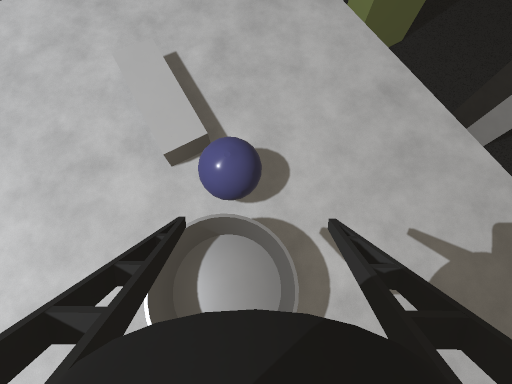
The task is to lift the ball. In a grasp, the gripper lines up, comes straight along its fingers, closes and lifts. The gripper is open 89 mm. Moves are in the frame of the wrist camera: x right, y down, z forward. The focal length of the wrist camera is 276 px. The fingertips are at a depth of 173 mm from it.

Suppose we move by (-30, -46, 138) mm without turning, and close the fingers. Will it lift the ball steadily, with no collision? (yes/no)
yes

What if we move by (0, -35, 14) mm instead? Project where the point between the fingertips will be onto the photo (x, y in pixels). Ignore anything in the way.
(256, 168)

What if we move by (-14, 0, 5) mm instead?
(234, 222)
